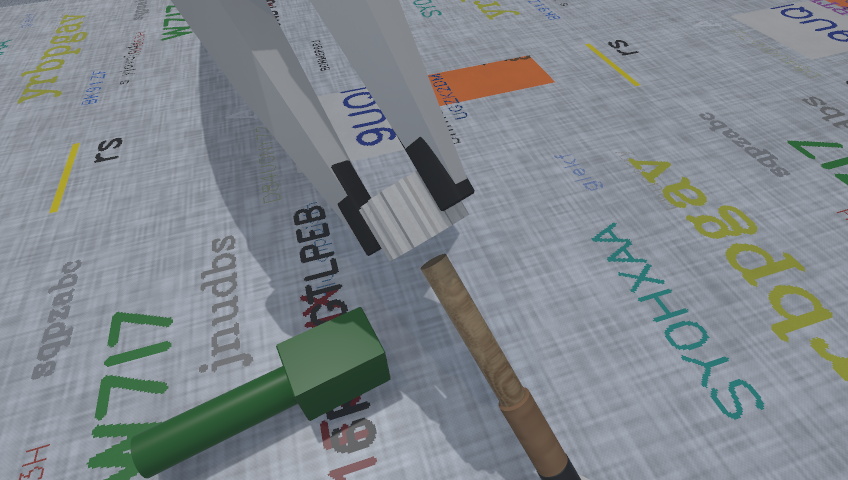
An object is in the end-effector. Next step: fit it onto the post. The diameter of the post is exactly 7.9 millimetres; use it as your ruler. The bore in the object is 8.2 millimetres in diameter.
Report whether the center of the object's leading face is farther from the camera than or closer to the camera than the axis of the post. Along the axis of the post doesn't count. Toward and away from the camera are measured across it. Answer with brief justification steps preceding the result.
Leading end at (429, 237), post at (433, 261)
Gap along the axis ≈ 5.4 mm
Pushed straight on, it lands at (439, 254)
Its miss has a component of 3.0 px farther from the camera
Scale that way ≈ 0.78 px/mm
Offset = 3.0 / 0.78 = 3.8 mm
Final answer: Farther
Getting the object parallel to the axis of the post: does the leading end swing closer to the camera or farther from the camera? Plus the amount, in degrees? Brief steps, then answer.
If it were straight, the object would be seen about 80° from end-on
It's seen about 89° from end-on
Its back end leans 89 - 80 = 9° farther from the camera, so its leading end points closer to the camera
Final answer: Farther, 9°
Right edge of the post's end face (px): (446, 254)
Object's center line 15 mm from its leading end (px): (401, 190)
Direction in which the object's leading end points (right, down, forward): [0.51, 0.86, 0.01]
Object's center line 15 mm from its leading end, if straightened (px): (401, 190)
